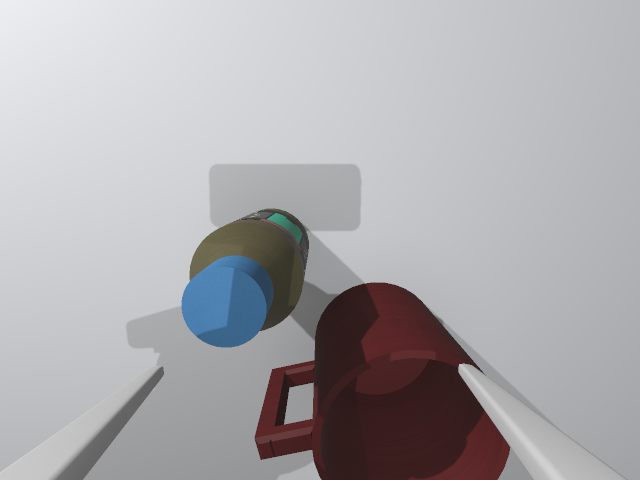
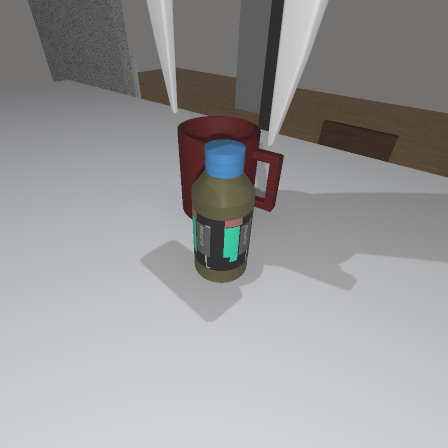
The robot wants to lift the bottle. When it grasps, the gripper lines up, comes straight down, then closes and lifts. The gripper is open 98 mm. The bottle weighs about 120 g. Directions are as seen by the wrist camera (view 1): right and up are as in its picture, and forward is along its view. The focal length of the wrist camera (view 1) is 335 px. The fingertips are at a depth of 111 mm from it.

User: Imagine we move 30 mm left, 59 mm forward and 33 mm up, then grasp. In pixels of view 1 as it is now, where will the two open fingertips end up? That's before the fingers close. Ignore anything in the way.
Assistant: [157, 259] and [350, 258]

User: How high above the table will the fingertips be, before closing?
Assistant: 51 mm

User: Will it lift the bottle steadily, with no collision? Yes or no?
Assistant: Yes
